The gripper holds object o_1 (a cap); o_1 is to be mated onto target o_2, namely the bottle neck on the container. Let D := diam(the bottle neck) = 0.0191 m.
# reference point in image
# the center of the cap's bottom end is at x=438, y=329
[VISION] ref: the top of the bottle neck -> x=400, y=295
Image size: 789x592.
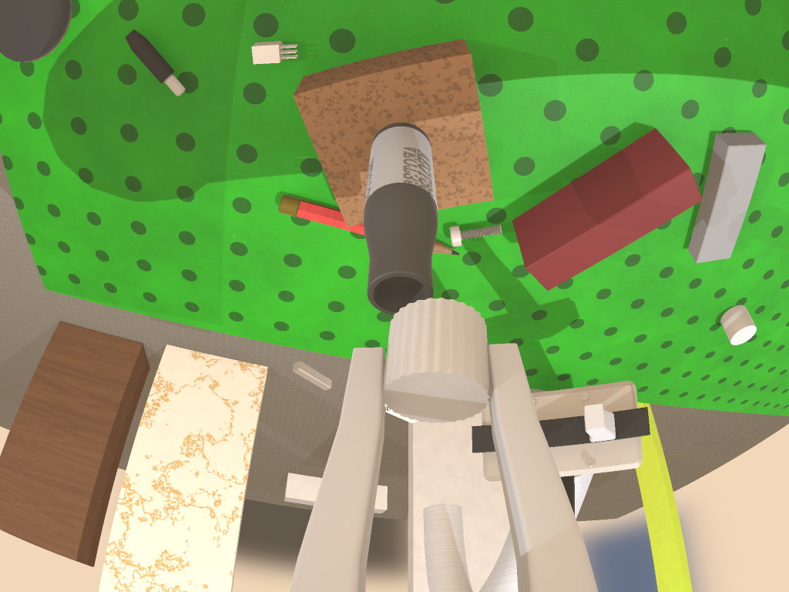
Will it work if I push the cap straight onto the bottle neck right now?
No. Swing the cap's back end 4 degrees right, pivoting on its leading end. Move the cap 10.5 mm left and 3.8 mm to the near side. Then push it straight on.
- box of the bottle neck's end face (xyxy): [367, 272, 433, 316]
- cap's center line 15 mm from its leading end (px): x=436, y=375
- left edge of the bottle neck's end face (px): x=367, y=296
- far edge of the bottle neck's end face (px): x=401, y=316
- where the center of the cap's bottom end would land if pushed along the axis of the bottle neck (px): x=436, y=303
